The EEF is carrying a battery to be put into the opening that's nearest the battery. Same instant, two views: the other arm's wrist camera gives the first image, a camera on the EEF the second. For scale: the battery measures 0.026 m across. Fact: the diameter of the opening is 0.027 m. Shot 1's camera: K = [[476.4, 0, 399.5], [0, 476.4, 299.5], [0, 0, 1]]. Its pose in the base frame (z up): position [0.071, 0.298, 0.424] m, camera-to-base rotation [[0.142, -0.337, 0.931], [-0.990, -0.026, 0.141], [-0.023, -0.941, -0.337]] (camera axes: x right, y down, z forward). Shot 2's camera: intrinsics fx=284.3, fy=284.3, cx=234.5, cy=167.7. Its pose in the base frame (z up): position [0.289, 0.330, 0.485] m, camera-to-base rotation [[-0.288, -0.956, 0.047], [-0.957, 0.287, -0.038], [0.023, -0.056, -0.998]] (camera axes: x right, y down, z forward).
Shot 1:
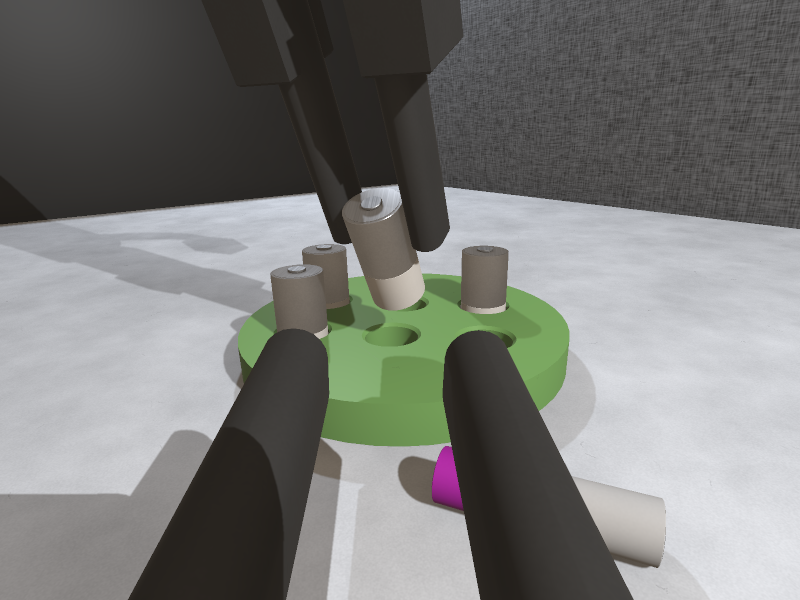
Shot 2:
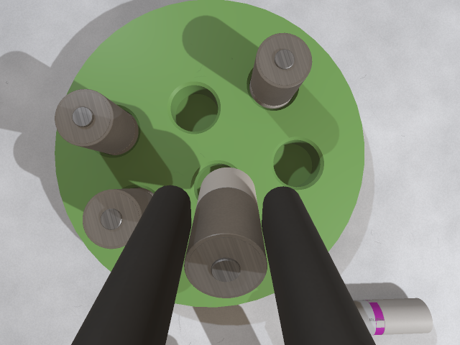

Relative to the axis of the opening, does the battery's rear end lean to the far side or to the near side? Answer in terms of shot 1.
Near side

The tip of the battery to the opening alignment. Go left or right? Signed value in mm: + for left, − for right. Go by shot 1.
+4.1

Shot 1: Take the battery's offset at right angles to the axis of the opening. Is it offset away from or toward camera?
Toward

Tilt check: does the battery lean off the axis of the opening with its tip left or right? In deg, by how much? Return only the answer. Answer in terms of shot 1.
11.8° right

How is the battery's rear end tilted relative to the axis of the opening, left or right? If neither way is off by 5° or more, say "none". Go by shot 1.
Left

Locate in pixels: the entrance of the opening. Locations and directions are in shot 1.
(391, 333)

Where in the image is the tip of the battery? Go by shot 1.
(398, 291)

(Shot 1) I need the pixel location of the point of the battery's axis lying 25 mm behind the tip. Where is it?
(386, 251)

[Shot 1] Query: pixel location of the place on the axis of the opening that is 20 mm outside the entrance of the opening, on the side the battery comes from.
(390, 296)

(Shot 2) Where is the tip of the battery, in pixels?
(227, 192)

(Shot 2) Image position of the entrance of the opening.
(217, 187)

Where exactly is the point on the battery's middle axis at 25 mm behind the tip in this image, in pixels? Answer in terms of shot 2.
(227, 222)

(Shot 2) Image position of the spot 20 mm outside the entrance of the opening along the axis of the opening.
(216, 187)

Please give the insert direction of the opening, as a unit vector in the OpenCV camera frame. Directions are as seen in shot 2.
[-0.02, 0.06, 1.00]

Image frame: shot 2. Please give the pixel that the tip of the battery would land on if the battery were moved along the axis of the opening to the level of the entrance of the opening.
(227, 191)

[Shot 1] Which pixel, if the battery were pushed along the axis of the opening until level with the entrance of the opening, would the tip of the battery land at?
(399, 337)
